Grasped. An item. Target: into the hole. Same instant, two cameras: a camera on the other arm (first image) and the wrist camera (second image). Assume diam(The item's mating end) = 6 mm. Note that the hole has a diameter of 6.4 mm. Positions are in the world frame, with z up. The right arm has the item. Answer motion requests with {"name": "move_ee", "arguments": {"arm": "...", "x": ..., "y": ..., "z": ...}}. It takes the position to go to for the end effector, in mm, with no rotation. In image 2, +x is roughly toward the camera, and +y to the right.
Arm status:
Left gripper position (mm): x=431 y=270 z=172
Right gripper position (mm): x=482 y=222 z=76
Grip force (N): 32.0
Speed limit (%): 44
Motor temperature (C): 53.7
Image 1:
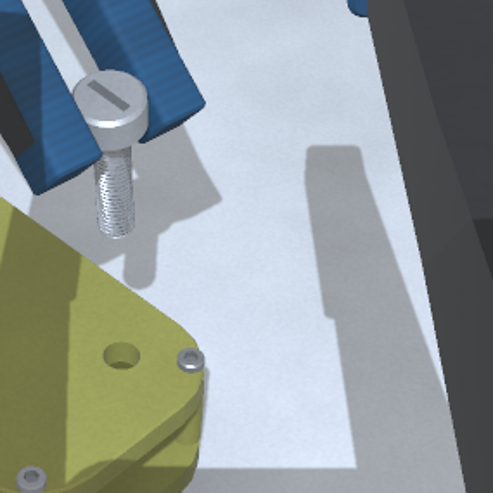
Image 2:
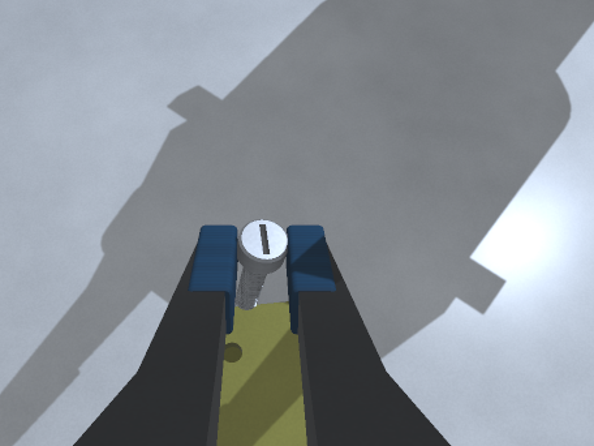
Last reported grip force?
32.0 N
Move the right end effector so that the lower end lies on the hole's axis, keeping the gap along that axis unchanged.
{"name": "move_ee", "arguments": {"arm": "right", "x": 485, "y": 217, "z": 76}}
